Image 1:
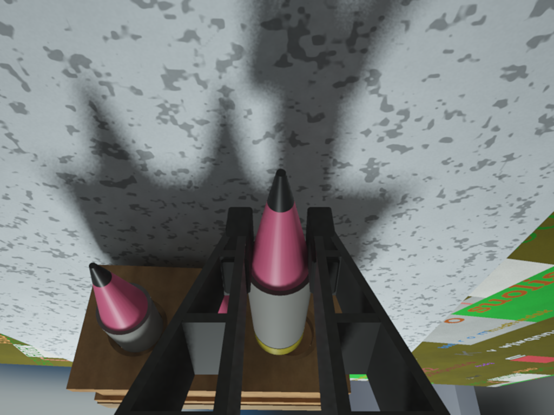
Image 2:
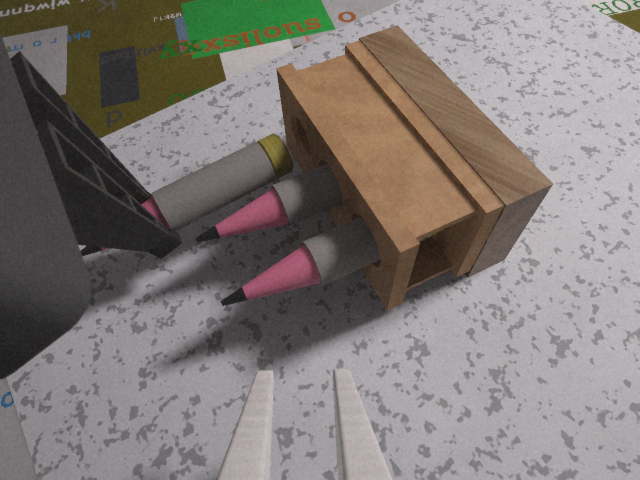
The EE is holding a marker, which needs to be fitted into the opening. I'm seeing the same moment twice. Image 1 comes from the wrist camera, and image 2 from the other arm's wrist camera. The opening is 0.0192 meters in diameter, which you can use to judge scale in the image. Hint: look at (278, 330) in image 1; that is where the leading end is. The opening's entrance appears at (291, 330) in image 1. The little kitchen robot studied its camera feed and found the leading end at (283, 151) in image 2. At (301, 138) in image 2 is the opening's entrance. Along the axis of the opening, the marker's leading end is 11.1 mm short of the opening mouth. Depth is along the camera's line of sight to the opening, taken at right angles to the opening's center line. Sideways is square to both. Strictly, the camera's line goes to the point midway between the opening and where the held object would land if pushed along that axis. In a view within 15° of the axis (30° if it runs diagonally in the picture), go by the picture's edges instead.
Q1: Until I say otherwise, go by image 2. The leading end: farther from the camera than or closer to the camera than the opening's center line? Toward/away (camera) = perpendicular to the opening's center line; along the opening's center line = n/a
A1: Closer

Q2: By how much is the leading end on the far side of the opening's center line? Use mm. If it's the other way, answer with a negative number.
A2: -6.5

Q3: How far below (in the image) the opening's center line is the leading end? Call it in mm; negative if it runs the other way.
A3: 2.7

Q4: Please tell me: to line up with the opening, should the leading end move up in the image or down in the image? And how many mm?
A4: Up, 2.7 mm

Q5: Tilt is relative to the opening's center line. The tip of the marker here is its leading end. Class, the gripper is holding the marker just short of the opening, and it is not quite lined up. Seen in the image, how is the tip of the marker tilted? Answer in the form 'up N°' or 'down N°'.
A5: up 6°

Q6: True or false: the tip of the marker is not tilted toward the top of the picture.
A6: False

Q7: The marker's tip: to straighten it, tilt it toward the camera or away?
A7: Toward, by 2°.

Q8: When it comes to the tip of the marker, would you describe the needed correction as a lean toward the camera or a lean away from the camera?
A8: Toward
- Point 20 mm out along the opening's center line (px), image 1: (298, 316)
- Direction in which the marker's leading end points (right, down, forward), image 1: [0.00, 0.56, 0.83]
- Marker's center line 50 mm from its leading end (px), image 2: (181, 203)
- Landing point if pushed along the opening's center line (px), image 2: (306, 143)
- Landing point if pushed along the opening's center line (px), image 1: (276, 337)

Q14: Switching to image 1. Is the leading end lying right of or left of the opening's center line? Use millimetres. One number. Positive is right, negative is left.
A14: -4.7

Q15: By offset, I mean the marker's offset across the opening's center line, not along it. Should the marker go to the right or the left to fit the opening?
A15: It should go to the right.
